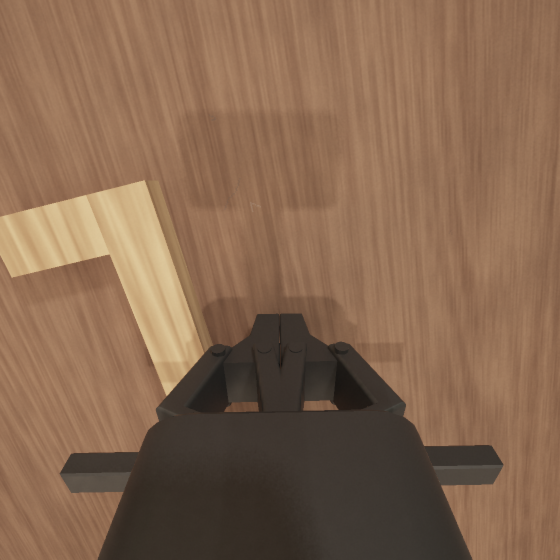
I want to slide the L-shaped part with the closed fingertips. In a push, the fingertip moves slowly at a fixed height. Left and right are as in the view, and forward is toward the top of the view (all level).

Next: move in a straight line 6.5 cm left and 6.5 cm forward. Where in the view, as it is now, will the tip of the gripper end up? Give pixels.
(91, 164)

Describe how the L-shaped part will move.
It slides, and turns counterclockwise by about 15° (seen from above).

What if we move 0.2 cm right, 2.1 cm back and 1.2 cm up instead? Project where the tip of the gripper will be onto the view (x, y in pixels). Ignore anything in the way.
(284, 395)

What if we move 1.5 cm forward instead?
(279, 296)

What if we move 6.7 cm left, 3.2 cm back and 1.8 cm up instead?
(106, 430)
